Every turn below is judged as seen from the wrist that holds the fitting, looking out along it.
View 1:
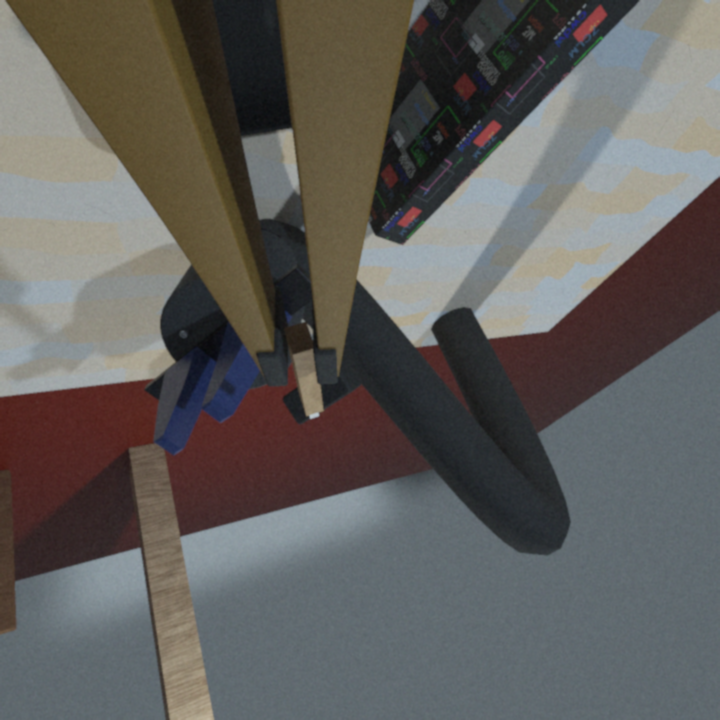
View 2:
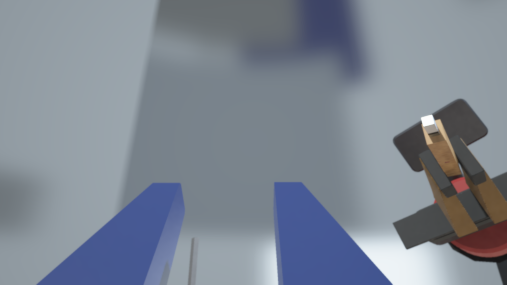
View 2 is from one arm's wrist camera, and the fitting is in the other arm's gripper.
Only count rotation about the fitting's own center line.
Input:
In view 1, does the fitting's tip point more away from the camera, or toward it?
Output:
Away
